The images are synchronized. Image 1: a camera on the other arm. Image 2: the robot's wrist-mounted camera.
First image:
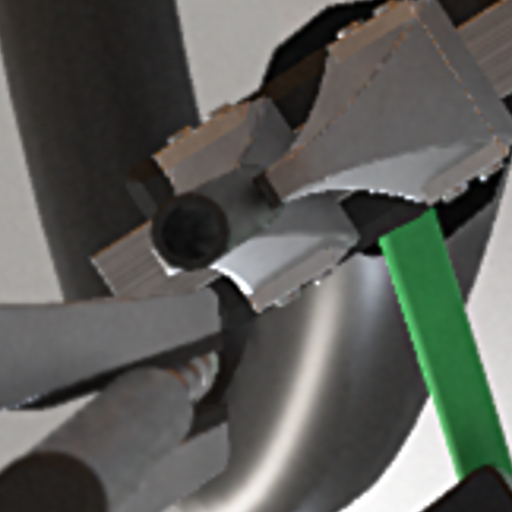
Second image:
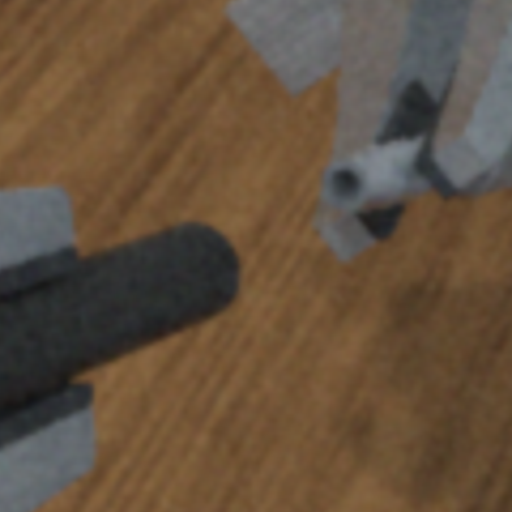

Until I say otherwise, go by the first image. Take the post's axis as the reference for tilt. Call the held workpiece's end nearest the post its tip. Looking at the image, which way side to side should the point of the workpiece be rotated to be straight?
Right

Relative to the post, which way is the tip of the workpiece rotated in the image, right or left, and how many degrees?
Left, 2 degrees

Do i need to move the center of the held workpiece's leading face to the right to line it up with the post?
yes

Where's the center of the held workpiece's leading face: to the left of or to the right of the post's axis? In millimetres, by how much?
left, 1 mm

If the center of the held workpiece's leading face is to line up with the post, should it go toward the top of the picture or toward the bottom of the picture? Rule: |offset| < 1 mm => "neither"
down

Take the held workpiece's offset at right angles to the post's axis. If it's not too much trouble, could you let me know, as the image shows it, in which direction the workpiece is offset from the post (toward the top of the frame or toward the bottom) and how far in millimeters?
Toward the top of the frame, 14 mm

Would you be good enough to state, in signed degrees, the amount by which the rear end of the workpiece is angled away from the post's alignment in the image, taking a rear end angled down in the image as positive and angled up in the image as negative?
-2°
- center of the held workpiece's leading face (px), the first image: [189, 232]
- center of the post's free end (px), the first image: [196, 363]
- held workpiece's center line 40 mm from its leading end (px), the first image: [249, 198]
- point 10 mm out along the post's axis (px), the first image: [210, 350]
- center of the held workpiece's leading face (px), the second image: [195, 271]
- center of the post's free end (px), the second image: [345, 185]
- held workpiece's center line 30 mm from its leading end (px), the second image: [17, 339]
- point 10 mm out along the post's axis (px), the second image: [299, 196]
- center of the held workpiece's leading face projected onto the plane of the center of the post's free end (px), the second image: [218, 264]
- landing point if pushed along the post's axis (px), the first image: [182, 236]
